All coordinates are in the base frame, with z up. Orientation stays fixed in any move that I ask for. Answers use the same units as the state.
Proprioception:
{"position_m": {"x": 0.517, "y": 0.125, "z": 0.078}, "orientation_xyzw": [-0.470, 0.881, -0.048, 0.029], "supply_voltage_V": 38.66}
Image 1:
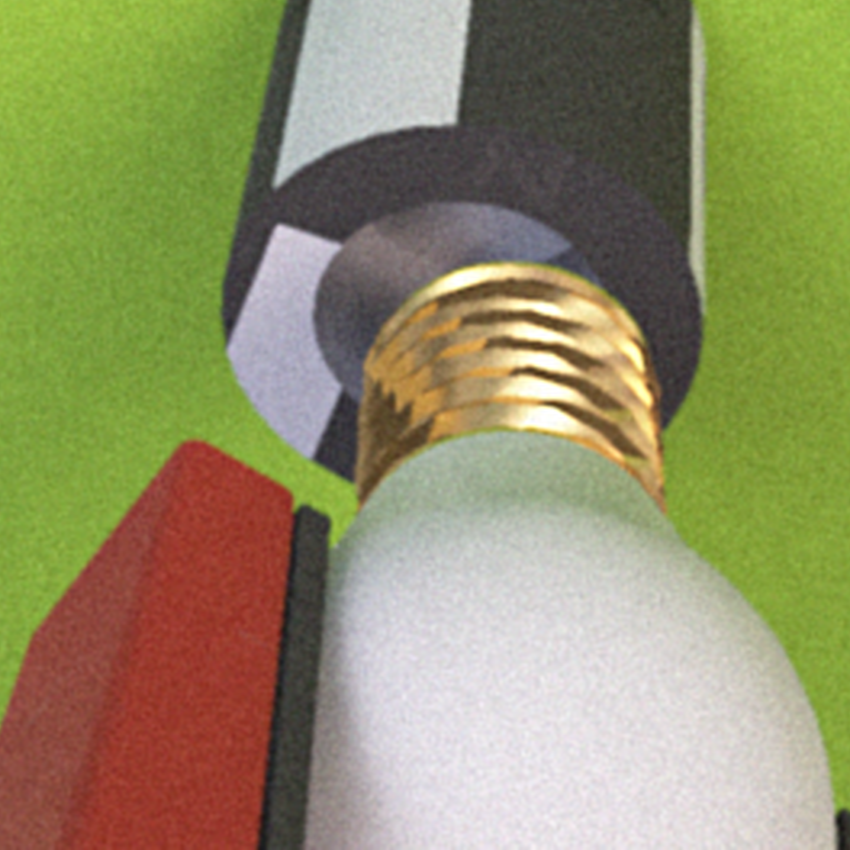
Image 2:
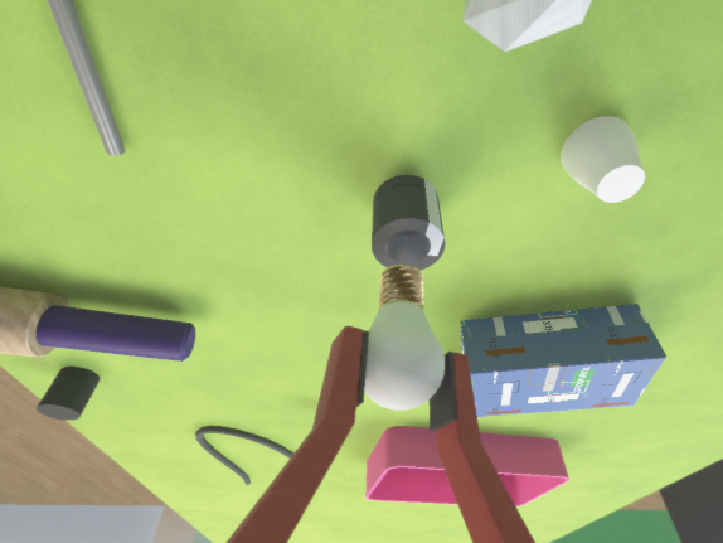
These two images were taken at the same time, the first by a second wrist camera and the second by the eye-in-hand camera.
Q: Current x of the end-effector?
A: 0.517
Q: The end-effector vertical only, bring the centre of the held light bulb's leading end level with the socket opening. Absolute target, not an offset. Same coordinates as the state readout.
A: {"x": 0.517, "y": 0.125, "z": 0.069}
